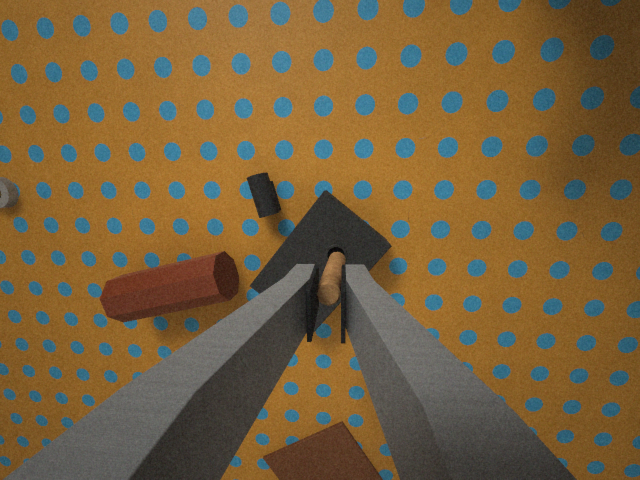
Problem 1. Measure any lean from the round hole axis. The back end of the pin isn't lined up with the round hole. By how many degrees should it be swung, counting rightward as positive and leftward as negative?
+2°
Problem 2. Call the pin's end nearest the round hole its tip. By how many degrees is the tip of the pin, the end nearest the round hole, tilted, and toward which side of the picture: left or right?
2° to the right
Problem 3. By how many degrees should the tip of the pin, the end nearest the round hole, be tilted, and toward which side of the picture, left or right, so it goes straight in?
2° to the left
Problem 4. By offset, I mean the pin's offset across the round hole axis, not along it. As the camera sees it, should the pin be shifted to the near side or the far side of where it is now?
the near side
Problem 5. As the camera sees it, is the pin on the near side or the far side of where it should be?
the far side
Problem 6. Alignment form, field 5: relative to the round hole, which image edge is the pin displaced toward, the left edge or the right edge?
Right edge
